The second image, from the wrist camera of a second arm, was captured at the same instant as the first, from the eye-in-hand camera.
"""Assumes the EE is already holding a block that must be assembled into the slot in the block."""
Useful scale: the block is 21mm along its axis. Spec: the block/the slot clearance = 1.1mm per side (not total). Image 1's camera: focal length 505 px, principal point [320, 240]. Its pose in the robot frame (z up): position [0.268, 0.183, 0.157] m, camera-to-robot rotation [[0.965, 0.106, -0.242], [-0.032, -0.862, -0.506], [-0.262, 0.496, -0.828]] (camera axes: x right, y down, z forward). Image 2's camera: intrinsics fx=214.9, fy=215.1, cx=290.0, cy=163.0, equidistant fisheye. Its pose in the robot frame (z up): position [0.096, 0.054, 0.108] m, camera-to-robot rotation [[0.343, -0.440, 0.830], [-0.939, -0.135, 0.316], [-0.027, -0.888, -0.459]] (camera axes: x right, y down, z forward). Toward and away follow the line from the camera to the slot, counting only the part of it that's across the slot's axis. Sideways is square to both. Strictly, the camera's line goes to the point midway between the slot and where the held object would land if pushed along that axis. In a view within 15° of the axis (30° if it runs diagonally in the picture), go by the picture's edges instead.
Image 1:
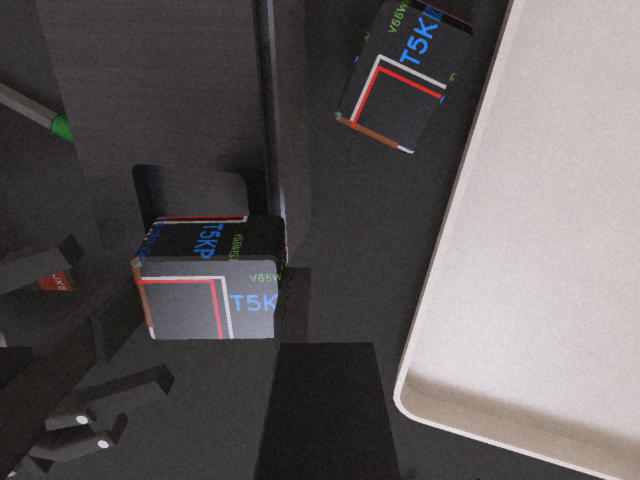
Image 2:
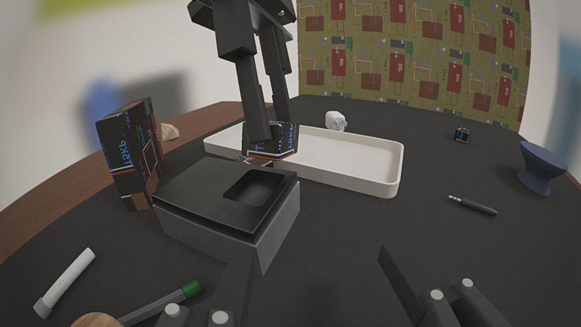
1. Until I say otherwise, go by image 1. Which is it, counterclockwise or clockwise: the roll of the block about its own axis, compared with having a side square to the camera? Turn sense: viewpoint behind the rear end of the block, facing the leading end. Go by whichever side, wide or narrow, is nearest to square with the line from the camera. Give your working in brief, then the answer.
Across its leading end, its midline runs from [165, 256] to [284, 254]
Square to the camera, that would run from [165, 238] to [281, 271]
So it's rolled about 20° counterclockwise
Answer: Counterclockwise
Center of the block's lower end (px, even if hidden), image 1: [224, 255]
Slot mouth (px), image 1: [192, 210]
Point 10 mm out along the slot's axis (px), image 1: [176, 226]
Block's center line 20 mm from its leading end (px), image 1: [211, 300]
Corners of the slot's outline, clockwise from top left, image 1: [129, 162], [244, 173], [253, 256], [147, 242]
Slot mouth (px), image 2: [255, 185]
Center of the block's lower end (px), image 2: [271, 154]
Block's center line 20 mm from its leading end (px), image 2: [273, 123]
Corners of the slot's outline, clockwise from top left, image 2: [220, 196], [250, 168], [286, 174], [260, 207]
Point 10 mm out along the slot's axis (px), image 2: [253, 171]
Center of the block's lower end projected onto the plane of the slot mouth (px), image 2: [272, 173]
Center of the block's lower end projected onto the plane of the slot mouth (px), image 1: [245, 229]

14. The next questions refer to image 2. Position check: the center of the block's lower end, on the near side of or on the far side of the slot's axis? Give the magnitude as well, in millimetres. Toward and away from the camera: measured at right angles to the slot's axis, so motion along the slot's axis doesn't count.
Far side, 12.2 mm

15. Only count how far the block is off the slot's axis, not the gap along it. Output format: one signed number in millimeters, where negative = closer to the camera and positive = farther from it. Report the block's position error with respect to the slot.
12.2
